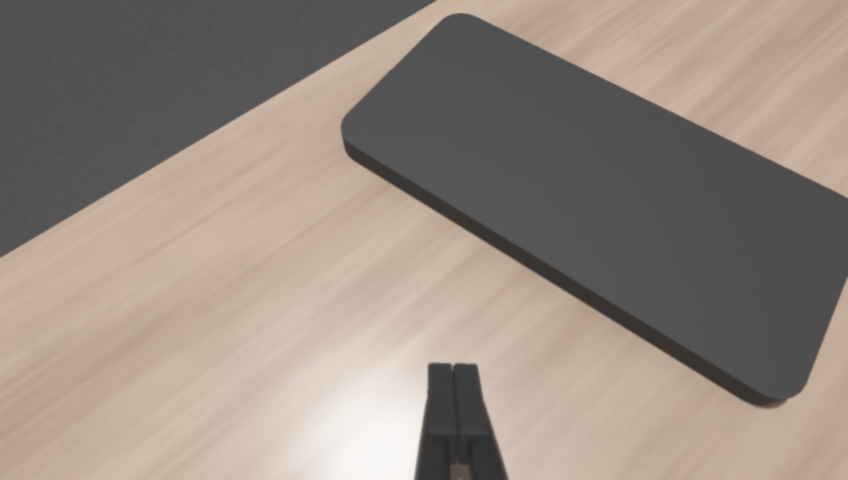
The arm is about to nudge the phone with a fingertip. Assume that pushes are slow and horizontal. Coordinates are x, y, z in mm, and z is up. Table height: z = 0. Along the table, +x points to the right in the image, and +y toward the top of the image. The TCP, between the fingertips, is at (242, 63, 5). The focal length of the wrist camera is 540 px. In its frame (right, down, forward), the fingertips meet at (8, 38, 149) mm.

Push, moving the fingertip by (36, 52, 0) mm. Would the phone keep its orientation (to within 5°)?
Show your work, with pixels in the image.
The push goes from (452, 376) to (559, 213).
In the image, it goes mostly up.
The center of mass is at (586, 177).
The push's line passes through the center of mass.
Pushing up, through the center of mass, slides it with almost no turn.
Answer: Yes.
